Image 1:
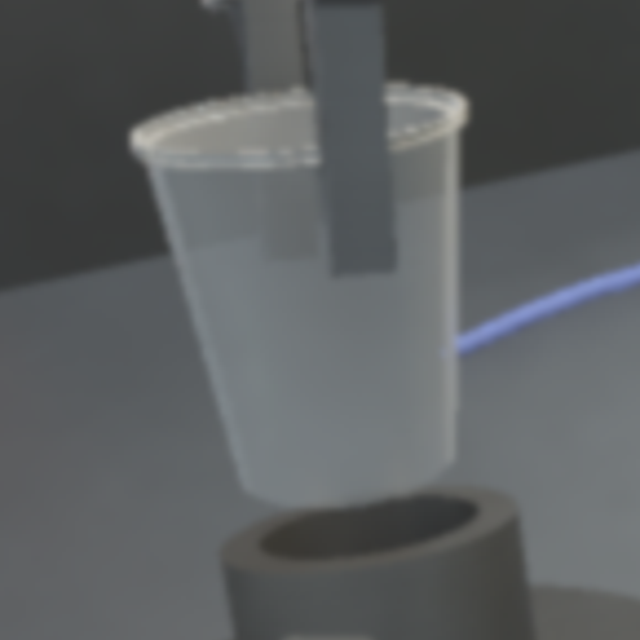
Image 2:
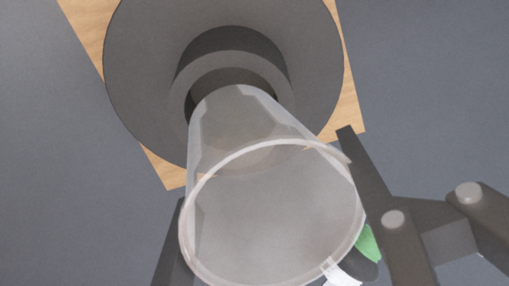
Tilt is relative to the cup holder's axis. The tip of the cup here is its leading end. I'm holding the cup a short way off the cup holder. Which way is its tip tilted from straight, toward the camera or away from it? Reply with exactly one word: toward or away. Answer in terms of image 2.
away
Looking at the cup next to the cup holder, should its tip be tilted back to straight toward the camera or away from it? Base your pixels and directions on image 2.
Its tip should be tilted back toward the camera.
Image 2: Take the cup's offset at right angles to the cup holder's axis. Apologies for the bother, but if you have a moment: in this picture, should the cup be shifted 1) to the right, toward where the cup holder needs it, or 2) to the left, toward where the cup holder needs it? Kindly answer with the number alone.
2
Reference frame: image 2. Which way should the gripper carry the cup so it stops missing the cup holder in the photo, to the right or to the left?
It should carry it to the left.
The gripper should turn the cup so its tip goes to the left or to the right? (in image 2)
So the tip goes to the right.
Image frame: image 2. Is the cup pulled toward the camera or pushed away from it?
pushed
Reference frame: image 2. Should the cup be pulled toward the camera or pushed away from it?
pulled
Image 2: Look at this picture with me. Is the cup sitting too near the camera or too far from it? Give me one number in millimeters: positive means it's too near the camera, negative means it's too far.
-1 mm
